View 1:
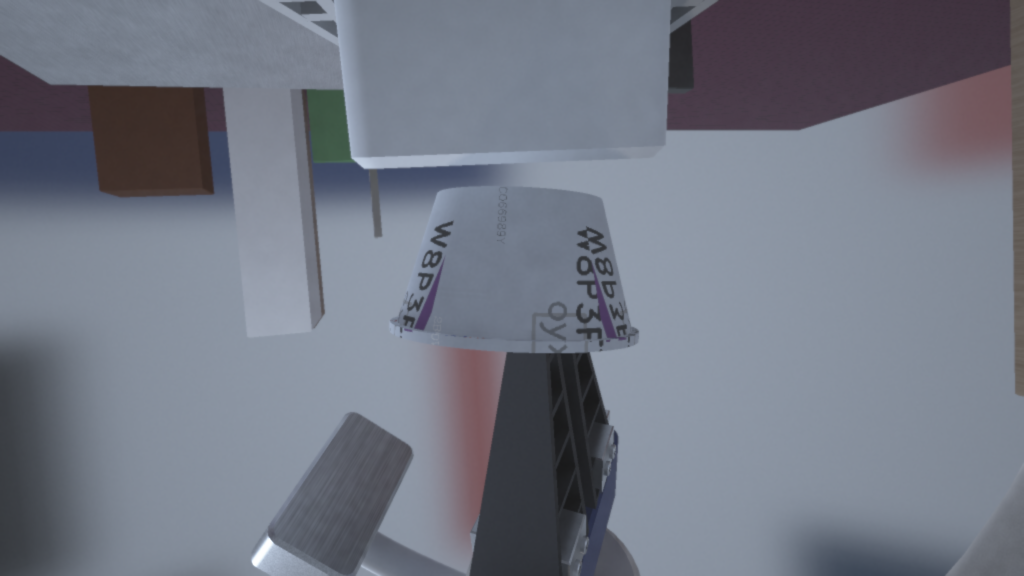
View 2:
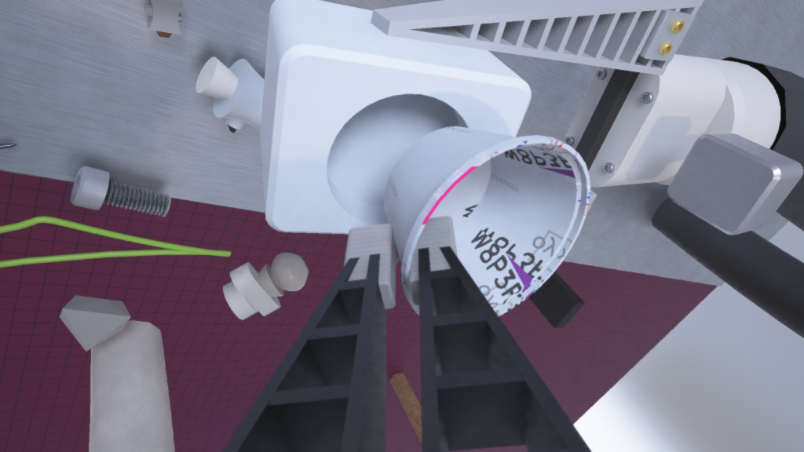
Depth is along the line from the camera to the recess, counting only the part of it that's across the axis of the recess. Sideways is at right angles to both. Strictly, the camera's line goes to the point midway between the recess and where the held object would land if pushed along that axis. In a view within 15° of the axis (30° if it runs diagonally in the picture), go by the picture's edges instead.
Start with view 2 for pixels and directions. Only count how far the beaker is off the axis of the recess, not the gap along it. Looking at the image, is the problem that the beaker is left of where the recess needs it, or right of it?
It's right of it.

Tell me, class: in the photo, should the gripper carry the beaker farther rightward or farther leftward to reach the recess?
It should carry it farther leftward.

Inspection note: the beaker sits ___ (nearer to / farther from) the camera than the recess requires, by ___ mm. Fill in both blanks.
Farther from, 6.7 mm

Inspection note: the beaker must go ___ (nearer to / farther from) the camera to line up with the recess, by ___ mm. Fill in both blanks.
Nearer to, 6.7 mm

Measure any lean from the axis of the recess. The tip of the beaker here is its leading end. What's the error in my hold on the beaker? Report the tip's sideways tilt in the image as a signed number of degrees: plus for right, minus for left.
-12°
